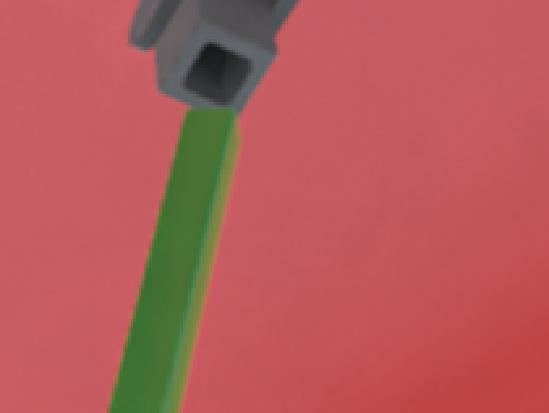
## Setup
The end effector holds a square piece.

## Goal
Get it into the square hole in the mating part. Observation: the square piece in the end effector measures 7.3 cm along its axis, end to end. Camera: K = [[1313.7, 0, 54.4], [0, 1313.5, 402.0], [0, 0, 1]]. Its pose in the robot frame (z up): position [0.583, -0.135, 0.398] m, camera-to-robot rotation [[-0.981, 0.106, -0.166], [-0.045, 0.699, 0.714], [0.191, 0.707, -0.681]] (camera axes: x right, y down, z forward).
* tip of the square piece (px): (212, 127)
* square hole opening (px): (217, 74)
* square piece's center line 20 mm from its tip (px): (185, 240)
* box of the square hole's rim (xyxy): [178, 39, 257, 109]
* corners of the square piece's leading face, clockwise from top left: (183, 108), (235, 109), (241, 146), (190, 145)
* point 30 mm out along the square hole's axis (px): (234, 190)
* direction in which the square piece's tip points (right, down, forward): [0.24, -0.84, 0.49]
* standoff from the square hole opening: 10.3 mm
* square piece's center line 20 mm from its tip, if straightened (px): (223, 208)
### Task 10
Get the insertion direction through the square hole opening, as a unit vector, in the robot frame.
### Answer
[-0.21, 0.07, -0.97]
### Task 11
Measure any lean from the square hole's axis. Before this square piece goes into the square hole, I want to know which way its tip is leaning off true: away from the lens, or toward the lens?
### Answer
Toward the lens
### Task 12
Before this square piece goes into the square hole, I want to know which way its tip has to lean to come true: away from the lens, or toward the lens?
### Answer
Away from the lens
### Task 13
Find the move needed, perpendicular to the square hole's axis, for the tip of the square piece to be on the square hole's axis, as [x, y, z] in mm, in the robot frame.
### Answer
[-1.1, -2.6, 0.1]
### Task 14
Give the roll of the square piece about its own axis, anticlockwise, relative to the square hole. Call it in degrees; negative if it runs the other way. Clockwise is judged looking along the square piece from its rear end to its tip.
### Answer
36
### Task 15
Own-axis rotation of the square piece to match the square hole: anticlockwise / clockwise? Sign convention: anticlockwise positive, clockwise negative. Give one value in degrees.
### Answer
-36
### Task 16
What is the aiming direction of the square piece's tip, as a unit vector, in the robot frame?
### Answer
[-0.40, -0.24, -0.88]
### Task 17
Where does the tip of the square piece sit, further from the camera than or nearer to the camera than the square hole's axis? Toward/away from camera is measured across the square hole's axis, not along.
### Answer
further
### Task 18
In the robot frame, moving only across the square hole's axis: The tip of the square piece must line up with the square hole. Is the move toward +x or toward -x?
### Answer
-x
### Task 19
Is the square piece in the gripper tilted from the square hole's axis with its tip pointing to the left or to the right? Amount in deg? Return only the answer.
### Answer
16 deg right
